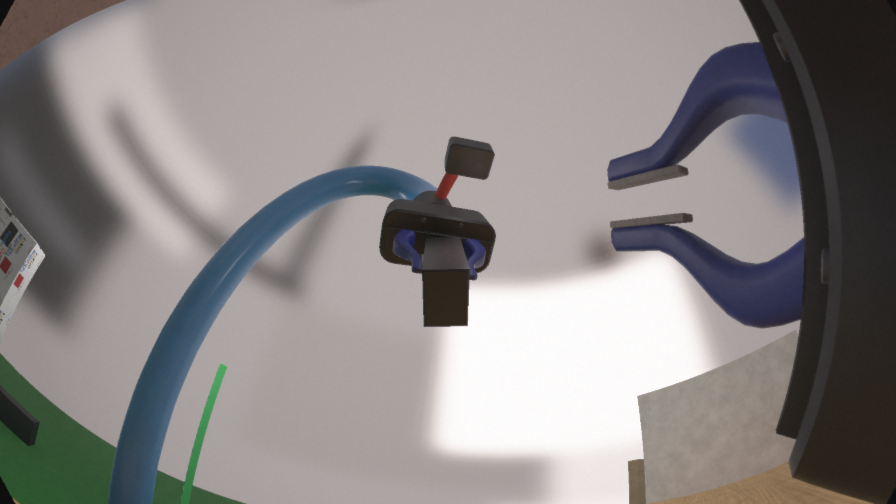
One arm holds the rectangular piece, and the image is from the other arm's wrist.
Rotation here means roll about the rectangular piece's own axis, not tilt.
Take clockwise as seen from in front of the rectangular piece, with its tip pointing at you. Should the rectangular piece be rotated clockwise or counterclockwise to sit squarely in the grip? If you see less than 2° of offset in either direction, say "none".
clockwise
